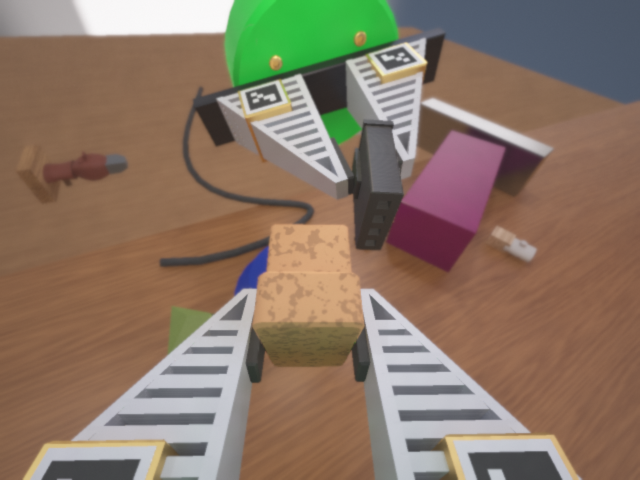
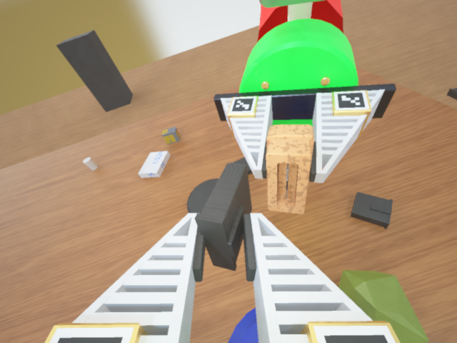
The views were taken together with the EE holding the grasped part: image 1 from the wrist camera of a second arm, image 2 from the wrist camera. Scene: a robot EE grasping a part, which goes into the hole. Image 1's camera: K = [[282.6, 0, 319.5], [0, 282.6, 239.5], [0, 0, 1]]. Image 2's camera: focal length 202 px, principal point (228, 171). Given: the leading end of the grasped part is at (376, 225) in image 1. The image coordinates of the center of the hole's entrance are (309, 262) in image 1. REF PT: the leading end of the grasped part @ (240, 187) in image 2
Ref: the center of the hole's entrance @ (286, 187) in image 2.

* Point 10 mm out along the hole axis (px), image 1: (309, 233)
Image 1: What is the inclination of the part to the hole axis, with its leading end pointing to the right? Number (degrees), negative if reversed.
-3
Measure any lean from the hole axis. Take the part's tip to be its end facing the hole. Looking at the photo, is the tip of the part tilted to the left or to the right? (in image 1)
To the left.
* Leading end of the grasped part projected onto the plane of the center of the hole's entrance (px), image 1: (380, 252)
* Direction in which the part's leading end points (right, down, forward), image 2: [0.31, -0.62, 0.72]
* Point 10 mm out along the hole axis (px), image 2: (285, 203)
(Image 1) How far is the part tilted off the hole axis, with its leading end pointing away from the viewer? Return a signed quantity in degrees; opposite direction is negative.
0
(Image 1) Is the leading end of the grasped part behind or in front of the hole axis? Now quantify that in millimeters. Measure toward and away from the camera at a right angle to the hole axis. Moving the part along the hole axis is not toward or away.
In front, 3.0 mm
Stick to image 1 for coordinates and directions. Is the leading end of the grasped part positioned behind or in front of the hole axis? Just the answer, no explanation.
In front
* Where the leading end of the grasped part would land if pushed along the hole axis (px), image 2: (244, 174)
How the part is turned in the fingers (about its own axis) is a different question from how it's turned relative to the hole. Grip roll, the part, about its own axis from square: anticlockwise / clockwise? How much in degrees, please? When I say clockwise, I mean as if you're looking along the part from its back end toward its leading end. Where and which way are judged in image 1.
Anticlockwise, 10°
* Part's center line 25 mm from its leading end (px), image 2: (221, 236)
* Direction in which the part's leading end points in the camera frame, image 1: [-0.03, 0.83, -0.56]
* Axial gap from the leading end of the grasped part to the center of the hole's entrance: 9.0 mm
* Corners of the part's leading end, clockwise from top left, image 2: (226, 162), (246, 163), (252, 209), (235, 207)
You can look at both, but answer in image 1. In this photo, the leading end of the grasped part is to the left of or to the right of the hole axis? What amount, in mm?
Right, 19.8 mm
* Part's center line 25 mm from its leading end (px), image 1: (370, 166)
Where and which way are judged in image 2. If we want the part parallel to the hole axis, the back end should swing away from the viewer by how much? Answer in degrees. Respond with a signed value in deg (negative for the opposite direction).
0
